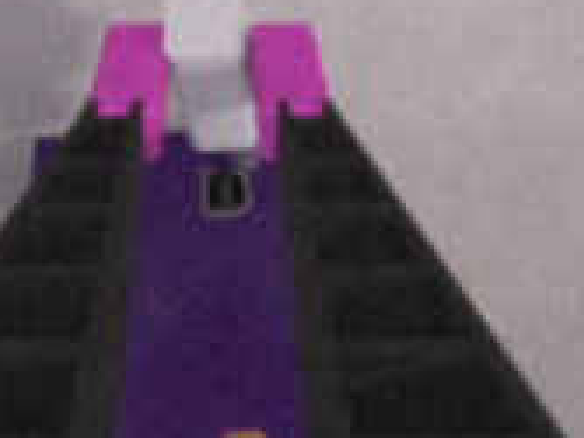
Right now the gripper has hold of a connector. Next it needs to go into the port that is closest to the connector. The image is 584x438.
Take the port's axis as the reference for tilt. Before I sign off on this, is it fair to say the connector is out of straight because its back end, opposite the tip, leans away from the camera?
No

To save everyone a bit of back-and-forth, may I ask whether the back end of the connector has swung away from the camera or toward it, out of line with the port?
Toward

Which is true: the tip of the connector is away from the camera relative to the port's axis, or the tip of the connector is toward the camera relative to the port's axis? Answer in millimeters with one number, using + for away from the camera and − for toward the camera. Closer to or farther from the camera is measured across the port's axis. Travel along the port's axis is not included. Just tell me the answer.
-8.5

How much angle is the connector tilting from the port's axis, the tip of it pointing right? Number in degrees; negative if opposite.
9

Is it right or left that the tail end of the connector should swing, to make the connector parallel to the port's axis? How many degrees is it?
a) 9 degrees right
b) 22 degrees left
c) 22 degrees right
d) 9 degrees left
a
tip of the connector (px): (237, 152)
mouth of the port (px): (226, 191)
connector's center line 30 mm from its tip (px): (207, 43)
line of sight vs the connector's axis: 32 degrees
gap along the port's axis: 26.5 mm
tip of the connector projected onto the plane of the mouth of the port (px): (234, 234)
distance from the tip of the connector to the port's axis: 8.7 mm
